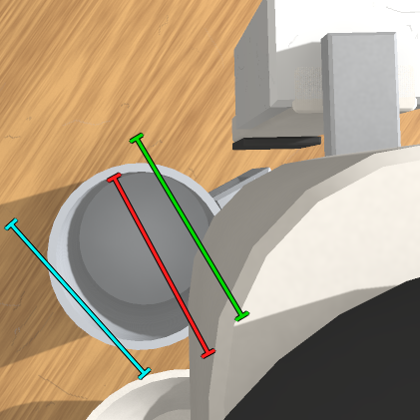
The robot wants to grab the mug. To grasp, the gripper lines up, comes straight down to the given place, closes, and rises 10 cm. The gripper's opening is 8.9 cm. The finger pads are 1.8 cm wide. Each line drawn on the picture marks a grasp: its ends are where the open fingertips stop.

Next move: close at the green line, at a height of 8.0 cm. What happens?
It's held firmly, and lifts cleanly.
